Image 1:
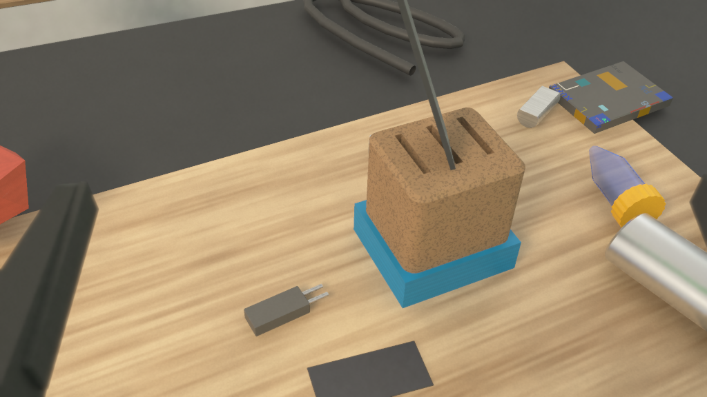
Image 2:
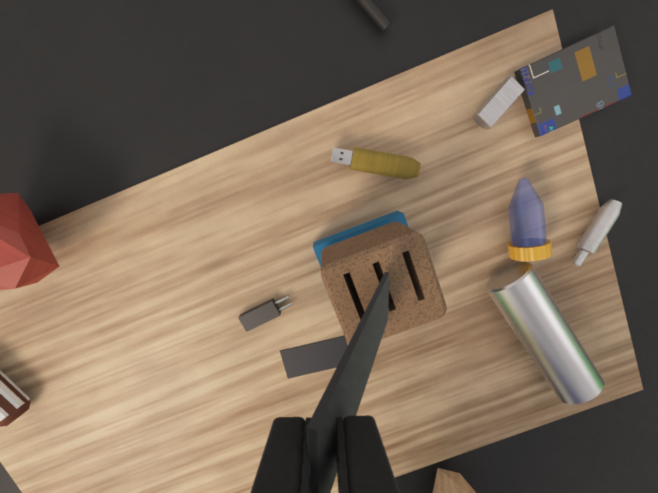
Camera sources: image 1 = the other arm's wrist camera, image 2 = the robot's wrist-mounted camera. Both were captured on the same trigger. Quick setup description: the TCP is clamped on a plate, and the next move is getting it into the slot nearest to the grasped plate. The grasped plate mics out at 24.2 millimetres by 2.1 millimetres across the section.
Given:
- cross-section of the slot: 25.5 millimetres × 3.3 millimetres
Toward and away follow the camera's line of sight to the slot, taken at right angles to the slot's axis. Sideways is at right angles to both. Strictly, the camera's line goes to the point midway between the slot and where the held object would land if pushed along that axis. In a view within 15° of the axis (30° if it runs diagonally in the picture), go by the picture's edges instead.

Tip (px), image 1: [448, 149]
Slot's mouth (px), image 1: [444, 144]
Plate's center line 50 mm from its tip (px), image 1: [418, 54]
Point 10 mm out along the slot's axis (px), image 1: [446, 124]
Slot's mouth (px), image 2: [384, 286]
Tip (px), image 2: [386, 296]
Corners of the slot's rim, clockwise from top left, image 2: [372, 263], [378, 261], [396, 309], [389, 311]
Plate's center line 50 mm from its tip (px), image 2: [364, 350]
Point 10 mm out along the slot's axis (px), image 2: [388, 293]
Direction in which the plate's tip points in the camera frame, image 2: [0.31, -0.23, 0.92]
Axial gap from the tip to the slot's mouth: 1.0 mm
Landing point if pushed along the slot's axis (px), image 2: [386, 295]
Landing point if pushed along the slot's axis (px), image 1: [448, 150]
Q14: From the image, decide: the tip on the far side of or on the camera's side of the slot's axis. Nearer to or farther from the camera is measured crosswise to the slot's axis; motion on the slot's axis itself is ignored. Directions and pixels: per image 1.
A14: Camera's side
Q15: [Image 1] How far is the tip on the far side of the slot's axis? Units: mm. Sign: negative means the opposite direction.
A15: -3.9
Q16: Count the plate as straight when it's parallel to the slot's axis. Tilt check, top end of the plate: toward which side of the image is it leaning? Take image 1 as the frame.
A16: Left
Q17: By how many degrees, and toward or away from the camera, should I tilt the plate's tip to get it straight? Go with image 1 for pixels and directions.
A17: 8 degrees, toward the camera.
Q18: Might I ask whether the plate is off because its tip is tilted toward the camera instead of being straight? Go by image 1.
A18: No
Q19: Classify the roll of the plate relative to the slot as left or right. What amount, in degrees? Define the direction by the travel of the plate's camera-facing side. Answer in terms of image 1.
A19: Left, 20°
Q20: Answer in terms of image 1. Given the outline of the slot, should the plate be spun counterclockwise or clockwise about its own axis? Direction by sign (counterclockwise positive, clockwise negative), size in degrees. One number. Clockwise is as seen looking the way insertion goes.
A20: 20
